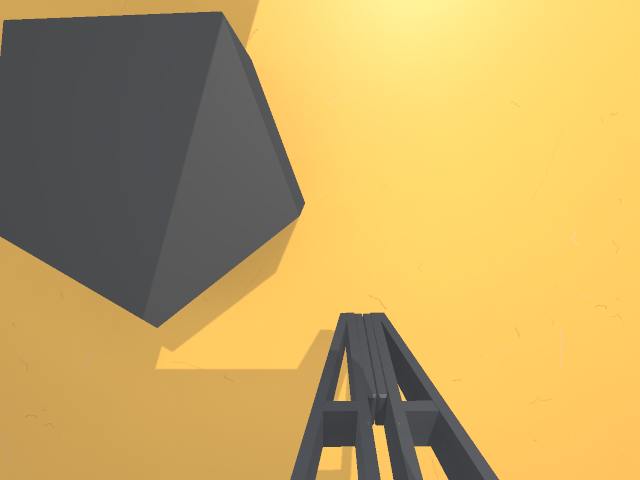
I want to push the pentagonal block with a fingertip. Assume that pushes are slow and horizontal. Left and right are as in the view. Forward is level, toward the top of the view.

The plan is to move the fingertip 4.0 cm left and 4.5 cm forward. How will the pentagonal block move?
It slides, and turns counterclockwise by about 20° (seen from above).
